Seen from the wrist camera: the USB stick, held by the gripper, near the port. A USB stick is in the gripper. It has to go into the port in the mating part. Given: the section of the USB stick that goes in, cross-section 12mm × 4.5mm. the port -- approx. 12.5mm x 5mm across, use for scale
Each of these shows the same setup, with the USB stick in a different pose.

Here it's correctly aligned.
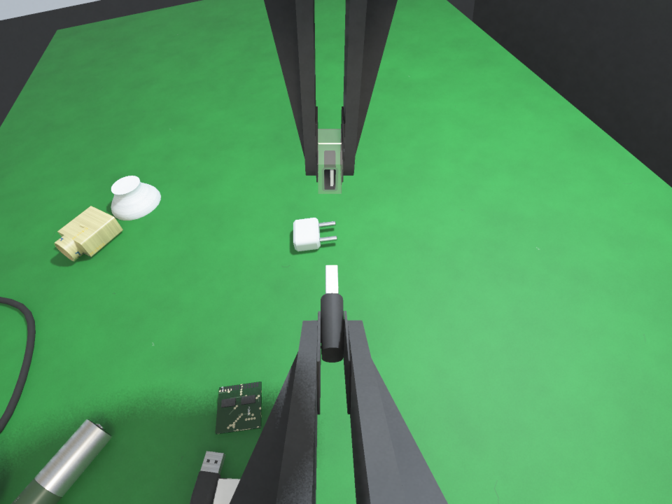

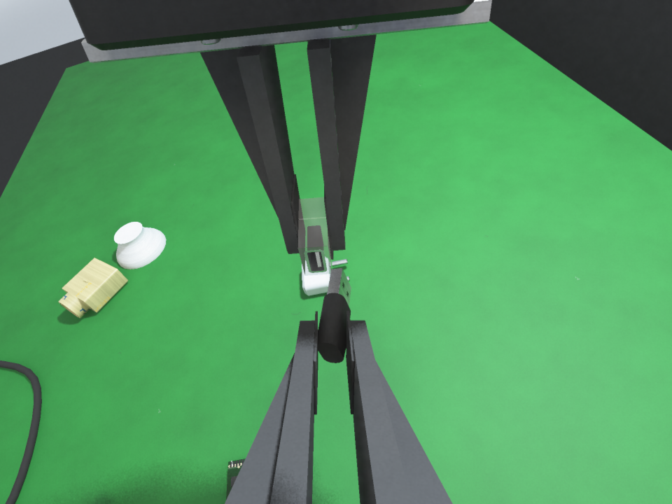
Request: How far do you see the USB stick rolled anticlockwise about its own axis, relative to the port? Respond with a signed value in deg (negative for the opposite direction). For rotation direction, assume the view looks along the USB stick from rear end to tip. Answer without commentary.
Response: 14
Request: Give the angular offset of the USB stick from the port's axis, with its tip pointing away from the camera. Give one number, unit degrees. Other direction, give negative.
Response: 7
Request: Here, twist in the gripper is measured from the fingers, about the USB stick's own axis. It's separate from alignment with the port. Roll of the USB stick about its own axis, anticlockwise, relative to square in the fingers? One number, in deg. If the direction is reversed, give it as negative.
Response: 19

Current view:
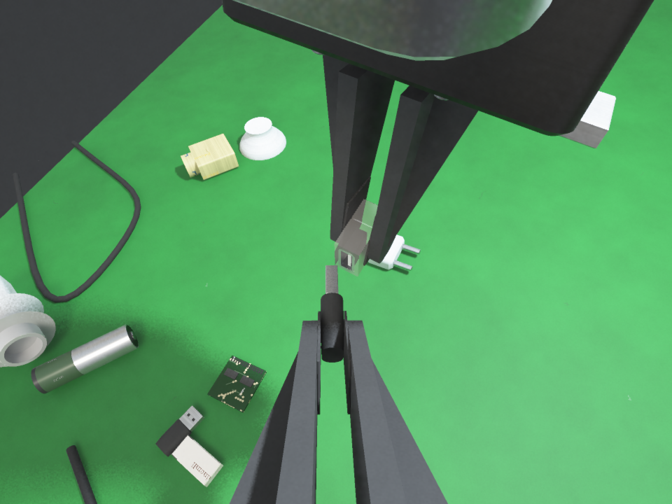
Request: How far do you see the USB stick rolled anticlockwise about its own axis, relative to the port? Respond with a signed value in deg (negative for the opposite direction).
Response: 0
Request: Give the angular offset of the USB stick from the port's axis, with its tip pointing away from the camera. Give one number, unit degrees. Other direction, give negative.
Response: 16
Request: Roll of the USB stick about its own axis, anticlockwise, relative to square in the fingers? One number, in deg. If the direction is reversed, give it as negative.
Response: 0

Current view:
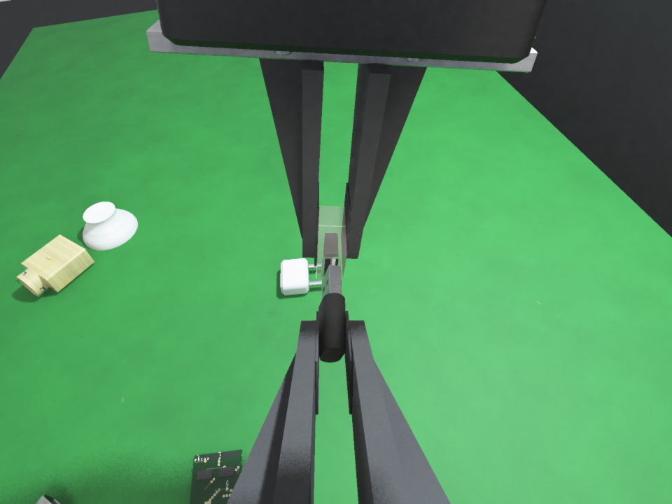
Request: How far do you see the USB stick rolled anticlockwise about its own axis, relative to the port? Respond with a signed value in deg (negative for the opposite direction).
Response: -11
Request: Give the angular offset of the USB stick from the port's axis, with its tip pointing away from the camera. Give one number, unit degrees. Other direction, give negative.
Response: 0
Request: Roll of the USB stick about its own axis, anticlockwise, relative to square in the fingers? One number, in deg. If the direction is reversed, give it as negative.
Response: -14
